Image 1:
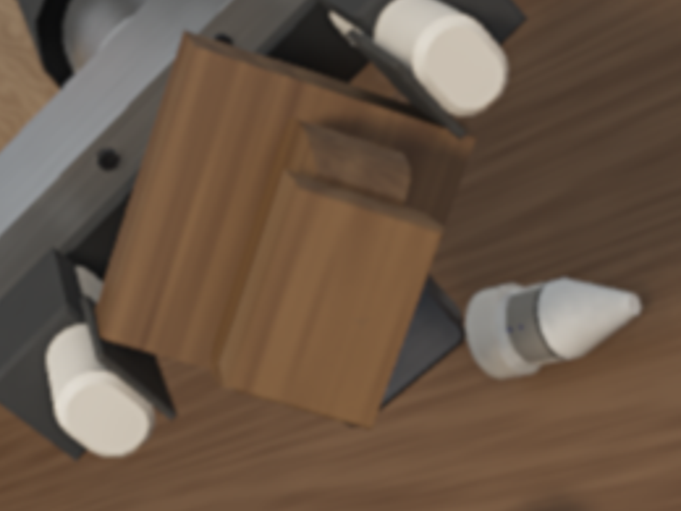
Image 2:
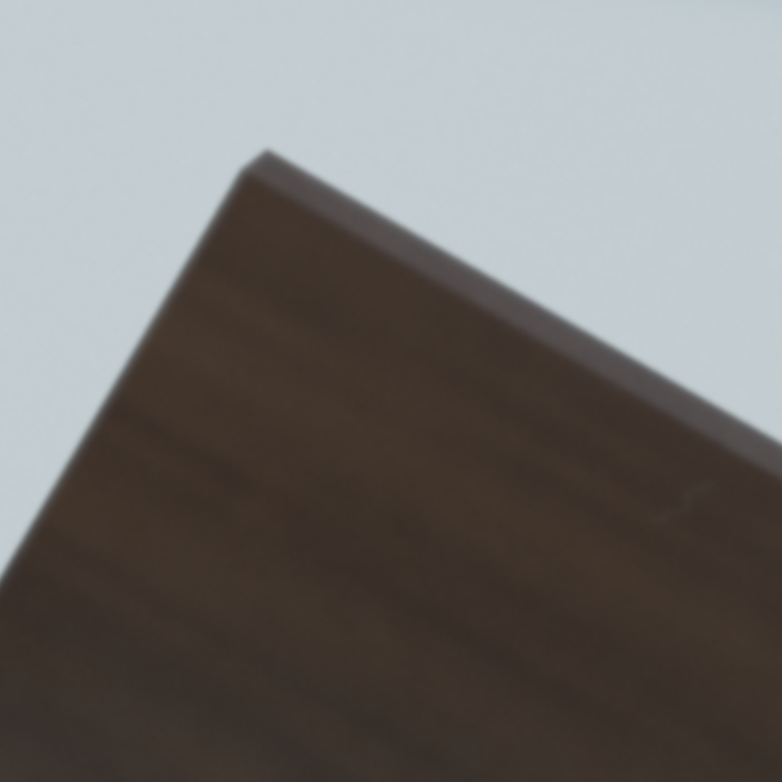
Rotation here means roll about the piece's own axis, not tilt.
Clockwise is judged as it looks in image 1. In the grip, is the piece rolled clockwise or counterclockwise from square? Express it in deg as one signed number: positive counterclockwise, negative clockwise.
27
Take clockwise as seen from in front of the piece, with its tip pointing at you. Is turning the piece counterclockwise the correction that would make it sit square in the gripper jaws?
No
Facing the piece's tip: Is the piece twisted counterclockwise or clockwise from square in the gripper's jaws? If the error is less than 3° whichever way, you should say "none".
Counterclockwise
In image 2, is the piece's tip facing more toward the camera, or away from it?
Away
